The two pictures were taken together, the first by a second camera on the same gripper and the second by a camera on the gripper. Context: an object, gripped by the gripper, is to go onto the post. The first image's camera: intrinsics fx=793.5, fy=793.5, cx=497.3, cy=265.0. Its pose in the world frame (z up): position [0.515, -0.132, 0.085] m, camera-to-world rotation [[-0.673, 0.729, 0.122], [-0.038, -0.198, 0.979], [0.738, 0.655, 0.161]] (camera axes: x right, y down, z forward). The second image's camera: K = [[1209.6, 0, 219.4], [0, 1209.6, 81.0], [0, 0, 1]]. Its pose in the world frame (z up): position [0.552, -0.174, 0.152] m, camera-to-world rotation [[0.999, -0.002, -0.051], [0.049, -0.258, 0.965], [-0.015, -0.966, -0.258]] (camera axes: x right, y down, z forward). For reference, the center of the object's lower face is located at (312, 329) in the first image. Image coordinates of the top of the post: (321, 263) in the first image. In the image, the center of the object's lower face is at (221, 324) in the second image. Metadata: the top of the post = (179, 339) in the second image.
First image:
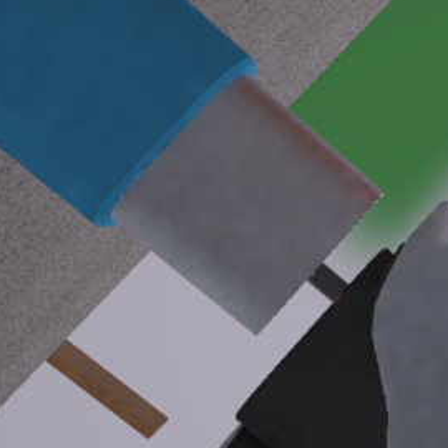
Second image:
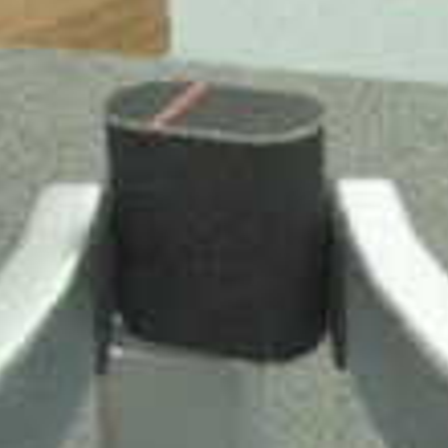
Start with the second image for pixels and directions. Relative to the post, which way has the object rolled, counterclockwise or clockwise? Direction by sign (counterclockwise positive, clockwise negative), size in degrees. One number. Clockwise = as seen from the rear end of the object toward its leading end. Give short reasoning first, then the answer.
Across its leading end, its midline runs from (126, 307) to (323, 342)
Matched to the post, that would run from (122, 312) to (326, 337)
So it's rolled about 5° clockwise
Answer: -5
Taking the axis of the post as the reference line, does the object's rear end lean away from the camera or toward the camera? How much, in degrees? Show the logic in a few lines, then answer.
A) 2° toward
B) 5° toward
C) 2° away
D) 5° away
If it were straight, the object would be seen about 64° from end-on
It's seen about 59° from end-on
Its rear end leans 64 - 59 = 5° toward the camera, so its leading end points away from the camera
Answer: B
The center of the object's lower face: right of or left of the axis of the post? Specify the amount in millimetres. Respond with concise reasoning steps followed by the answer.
Leading end at (221, 324), post at (179, 339)
Gap along the axis ≈ 4.0 mm
Pushed straight on, it lands at (222, 356)
Its miss has a component of 42.2 px right
Scale that way ≈ 8.51 px/mm
Offset = 42.2 / 8.51 = 5.0 mm
Answer: Right, 5.0 mm
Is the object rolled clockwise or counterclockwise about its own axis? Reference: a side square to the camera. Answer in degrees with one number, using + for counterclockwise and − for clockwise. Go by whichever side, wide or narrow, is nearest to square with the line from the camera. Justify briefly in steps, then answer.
Across its leading end, its midline runs from (126, 307) to (323, 342)
Square to the camera, that would run from (115, 329) to (327, 319)
So it's rolled about 23° clockwise
Answer: -23
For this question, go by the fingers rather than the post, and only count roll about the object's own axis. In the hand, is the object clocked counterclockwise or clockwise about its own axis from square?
Clockwise
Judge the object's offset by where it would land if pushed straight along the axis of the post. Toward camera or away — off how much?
4.3 mm toward the camera.
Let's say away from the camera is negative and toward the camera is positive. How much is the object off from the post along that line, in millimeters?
+4.3 mm
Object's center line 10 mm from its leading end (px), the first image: (381, 388)
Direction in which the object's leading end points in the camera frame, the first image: [-0.75, -0.66, -0.08]
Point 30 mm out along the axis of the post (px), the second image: (173, 97)
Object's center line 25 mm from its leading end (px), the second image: (213, 122)
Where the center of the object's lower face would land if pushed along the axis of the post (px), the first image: (283, 306)
